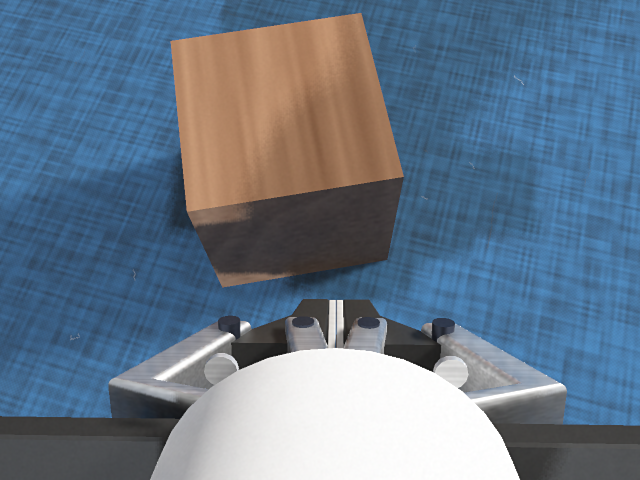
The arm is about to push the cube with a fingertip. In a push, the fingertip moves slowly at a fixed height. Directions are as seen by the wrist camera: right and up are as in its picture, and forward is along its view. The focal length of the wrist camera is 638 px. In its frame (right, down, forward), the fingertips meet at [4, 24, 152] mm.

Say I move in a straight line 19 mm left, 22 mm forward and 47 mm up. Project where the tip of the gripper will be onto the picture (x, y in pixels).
[262, 156]

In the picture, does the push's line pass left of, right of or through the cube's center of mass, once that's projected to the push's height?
Left of it

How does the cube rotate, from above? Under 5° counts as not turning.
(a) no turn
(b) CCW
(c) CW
c

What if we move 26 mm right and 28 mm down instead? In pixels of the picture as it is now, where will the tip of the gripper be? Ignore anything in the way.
[444, 460]

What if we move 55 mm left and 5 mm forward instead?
[112, 339]

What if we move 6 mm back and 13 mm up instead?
[336, 290]

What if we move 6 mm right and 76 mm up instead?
[362, 22]
